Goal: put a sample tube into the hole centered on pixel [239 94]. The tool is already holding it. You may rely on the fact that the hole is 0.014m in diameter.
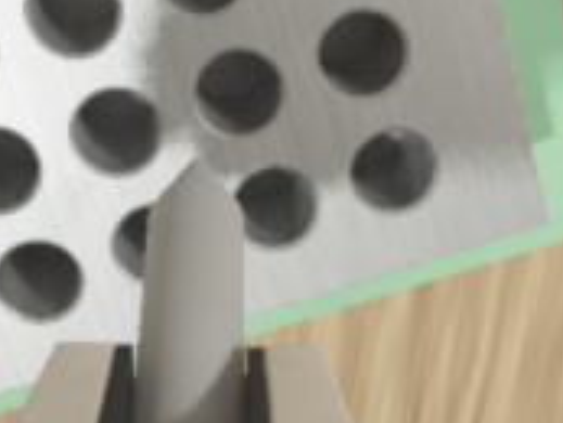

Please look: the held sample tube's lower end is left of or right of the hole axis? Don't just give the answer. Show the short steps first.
Leading end at (198, 167), hole at (239, 94)
Gap along the axis ≈ 20.0 mm
Pushed straight in, it lands at (192, 130)
Its miss has a component of 54.1 px left
Scale that way ≈ 6.22 px/mm
Offset = 54.1 / 6.22 = 8.7 mm
So: Left
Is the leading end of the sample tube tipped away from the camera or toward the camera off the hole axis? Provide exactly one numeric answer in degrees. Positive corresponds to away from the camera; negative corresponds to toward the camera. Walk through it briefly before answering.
Leading end at (198, 167)
30 mm back along its center line: (192, 314)
If it were straight, that would be at (210, 244)
The difference has a component of 70.0 px away from the camera
At about 7.49 px/mm, that's 70.0 / 7.49 = 9.3 mm
Its tail end leans asin(9.3 / 30) = 18° that way, so its leading end points toward the camera
So: -18
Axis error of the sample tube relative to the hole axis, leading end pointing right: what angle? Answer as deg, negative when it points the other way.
8
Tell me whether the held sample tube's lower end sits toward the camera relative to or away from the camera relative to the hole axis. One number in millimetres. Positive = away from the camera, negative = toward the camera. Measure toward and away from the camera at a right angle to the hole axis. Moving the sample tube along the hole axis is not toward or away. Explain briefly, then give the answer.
Leading end at (198, 167), hole at (239, 94)
Gap along the axis ≈ 20.0 mm
Pushed straight in, it lands at (192, 130)
Its miss has a component of 23.5 px away from the camera
Scale that way ≈ 6.0 px/mm
Offset = 23.5 / 6.0 = 3.9 mm
So: 3.9
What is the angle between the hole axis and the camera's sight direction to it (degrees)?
15
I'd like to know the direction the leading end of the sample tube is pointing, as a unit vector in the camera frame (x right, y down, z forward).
[0.01, -0.63, 0.78]
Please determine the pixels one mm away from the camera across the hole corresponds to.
6.0
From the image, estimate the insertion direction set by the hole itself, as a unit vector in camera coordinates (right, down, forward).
[-0.07, -0.33, 0.94]
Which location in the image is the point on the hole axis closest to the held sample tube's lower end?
(250, 128)
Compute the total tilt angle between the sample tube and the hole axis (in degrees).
20
